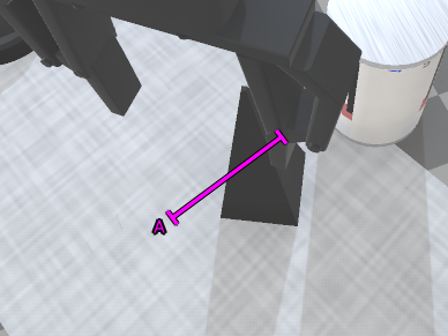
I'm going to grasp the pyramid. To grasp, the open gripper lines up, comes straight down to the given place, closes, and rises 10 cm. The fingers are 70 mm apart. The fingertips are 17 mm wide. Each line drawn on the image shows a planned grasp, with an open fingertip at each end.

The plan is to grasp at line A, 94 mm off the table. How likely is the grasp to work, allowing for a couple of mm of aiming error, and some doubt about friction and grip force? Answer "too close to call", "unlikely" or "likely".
unlikely
